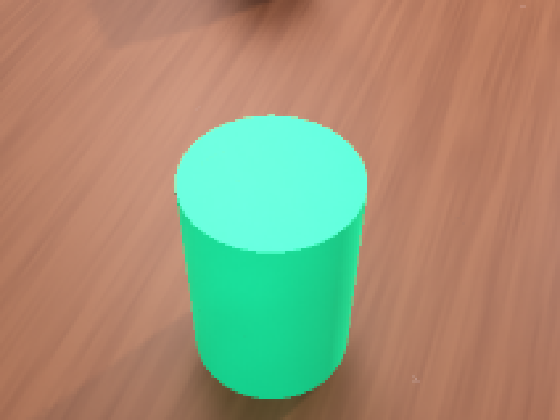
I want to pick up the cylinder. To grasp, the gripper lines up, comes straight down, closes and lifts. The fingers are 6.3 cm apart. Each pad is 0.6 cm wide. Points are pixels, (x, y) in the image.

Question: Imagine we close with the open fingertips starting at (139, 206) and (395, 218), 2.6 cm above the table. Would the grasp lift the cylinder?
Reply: No.
